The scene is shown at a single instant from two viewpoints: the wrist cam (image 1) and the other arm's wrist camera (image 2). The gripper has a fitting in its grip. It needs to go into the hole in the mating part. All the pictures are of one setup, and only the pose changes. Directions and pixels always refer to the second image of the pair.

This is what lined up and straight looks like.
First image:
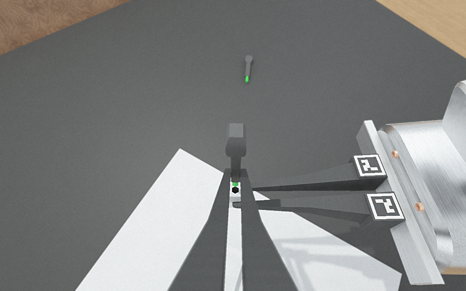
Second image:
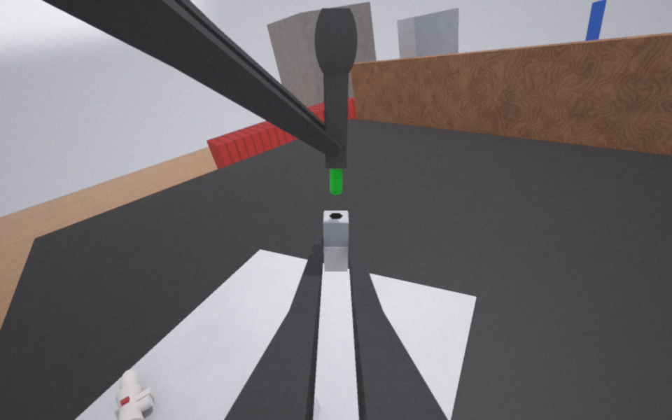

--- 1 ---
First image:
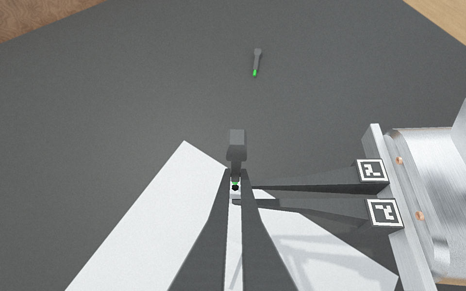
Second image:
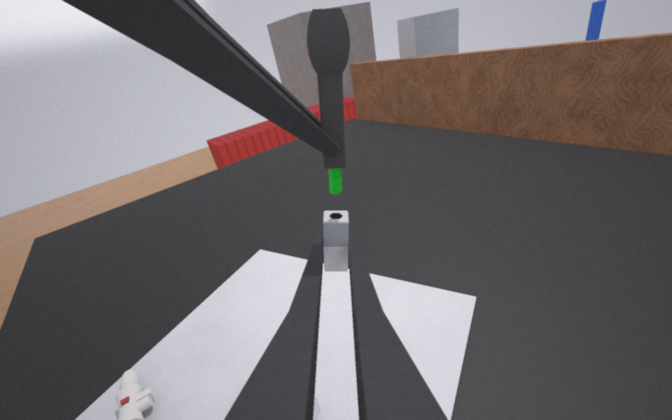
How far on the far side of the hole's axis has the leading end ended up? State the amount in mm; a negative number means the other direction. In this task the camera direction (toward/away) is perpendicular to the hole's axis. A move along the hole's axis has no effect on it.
0.2
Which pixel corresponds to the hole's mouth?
(336, 215)

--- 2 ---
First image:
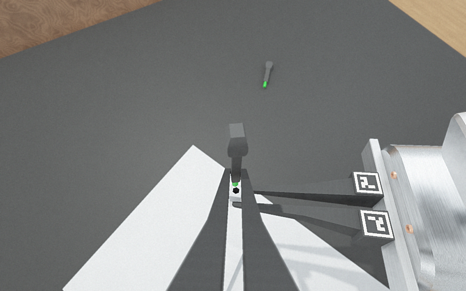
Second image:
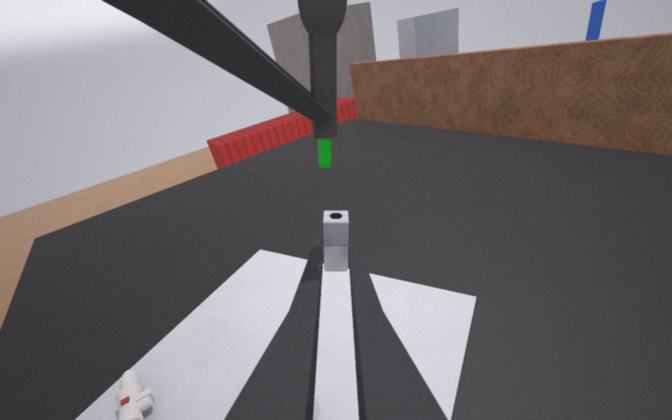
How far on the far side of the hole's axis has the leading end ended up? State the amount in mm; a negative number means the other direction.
0.3
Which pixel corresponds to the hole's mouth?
(336, 215)

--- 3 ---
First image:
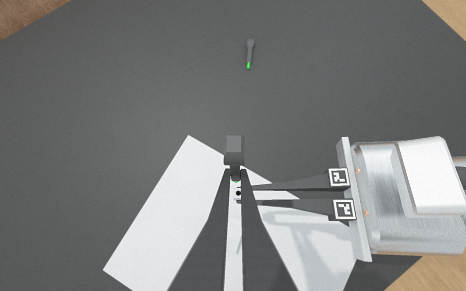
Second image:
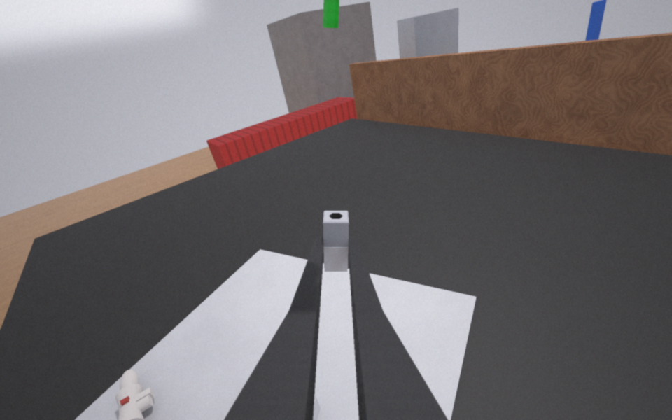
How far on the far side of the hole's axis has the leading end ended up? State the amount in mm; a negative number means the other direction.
2.5
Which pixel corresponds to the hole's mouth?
(336, 215)

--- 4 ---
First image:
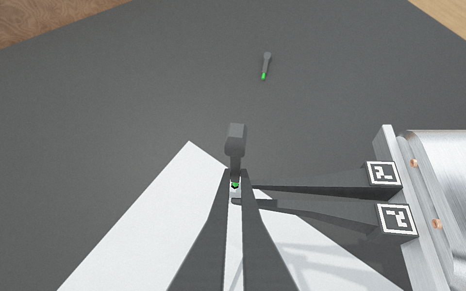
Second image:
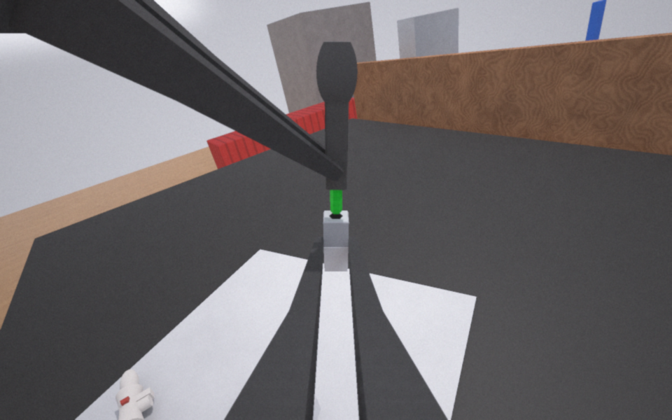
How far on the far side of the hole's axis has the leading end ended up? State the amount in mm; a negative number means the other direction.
-0.3
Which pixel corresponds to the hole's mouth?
(336, 215)

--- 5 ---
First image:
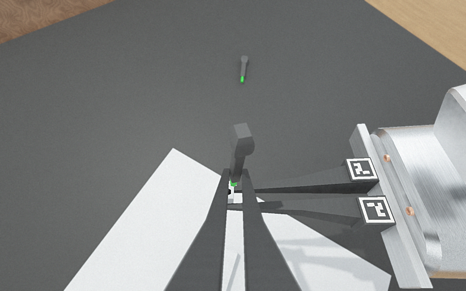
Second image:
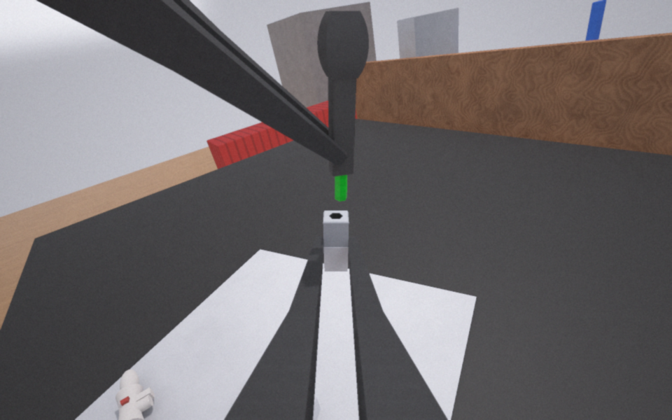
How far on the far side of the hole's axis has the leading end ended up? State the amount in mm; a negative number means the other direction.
-3.5
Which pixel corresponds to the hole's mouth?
(336, 215)
